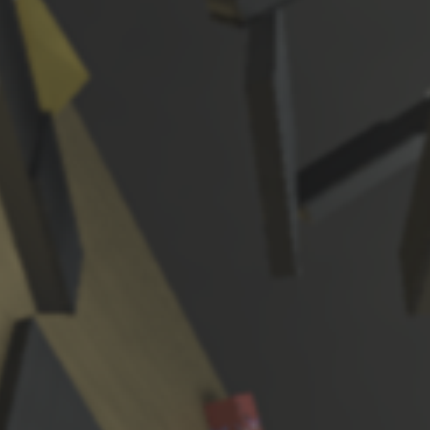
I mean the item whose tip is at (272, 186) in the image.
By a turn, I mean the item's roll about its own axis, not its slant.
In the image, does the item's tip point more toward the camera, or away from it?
Toward

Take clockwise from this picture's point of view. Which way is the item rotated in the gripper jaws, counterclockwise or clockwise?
Clockwise

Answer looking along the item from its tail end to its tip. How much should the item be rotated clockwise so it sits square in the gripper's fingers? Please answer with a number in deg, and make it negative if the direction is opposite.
11

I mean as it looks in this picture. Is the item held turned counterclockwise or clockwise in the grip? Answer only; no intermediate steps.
Clockwise
